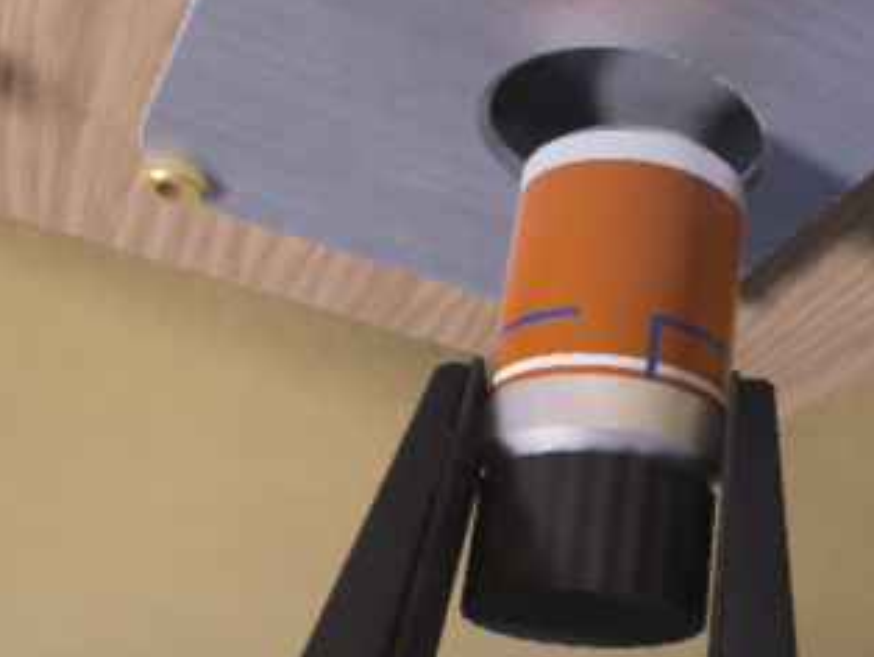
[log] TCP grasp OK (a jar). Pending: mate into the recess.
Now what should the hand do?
Swing the jar's tail end 3° toward the viewer, pivoting on its leading end. Then push it straight in.
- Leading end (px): [637, 173]
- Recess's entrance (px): [626, 140]
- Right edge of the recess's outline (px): [760, 161]
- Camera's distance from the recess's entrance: 15.5 cm
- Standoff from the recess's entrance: 3 mm
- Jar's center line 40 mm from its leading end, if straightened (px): [585, 542]
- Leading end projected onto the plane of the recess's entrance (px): [641, 147]
